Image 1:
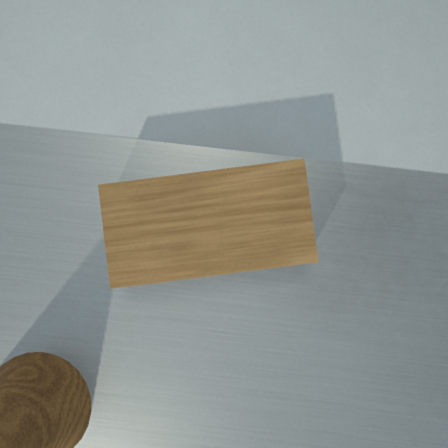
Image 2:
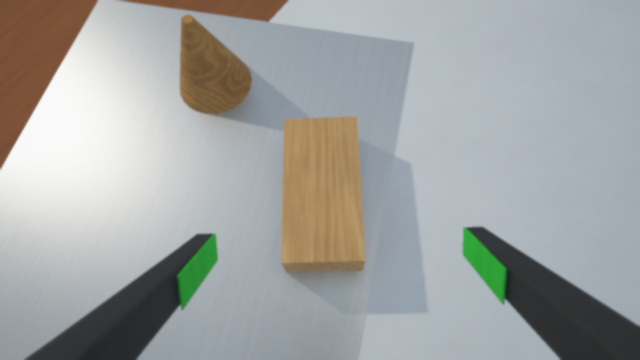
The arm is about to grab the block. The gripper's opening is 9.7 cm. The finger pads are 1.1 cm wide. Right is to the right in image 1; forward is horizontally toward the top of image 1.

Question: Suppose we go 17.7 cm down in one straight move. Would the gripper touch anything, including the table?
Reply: Yes
